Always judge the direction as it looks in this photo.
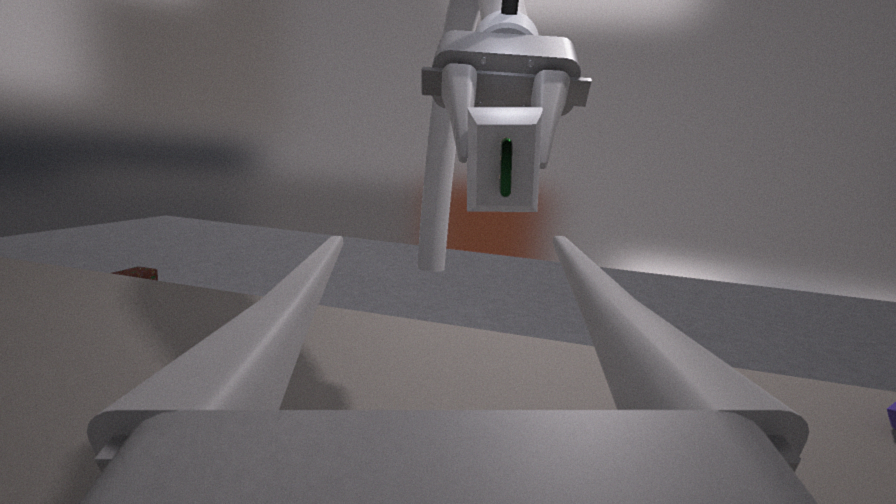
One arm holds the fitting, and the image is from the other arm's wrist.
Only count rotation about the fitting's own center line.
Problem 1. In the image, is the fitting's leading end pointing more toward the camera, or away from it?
toward
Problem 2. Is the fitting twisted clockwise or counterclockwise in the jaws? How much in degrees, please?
counterclockwise, 4.3°
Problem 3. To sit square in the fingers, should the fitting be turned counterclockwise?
no
